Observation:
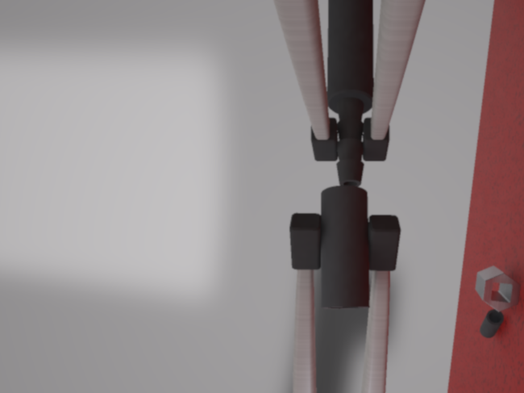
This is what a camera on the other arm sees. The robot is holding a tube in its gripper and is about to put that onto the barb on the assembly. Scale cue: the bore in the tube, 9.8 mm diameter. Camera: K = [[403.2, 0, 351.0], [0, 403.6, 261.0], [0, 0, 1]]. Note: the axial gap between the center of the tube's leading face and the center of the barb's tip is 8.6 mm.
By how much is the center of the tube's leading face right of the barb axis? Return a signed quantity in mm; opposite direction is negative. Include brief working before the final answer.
Leading end at [344, 192], barb at [350, 183]
Gap along the axis ≈ 8.6 mm
Pushed straight on, it lands at [344, 164]
Its miss has a component of 5.7 px left
Scale that way ≈ 3.18 px/mm
Offset = 5.7 / 3.18 = 1.8 mm
Answer: -1.8

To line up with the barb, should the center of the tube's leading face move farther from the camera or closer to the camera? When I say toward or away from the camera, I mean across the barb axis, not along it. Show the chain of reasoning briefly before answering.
Leading end at [344, 192], barb at [350, 183]
Gap along the axis ≈ 8.6 mm
Pushed straight on, it lands at [344, 164]
Its miss has a component of 18.9 px closer to the camera
Scale that way ≈ 1.21 px/mm
Offset = 18.9 / 1.21 = 15.6 mm
Answer: Farther
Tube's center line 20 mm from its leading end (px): [345, 260]
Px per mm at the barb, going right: 3.0
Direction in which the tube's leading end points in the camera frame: [-0.01, -0.99, 0.15]
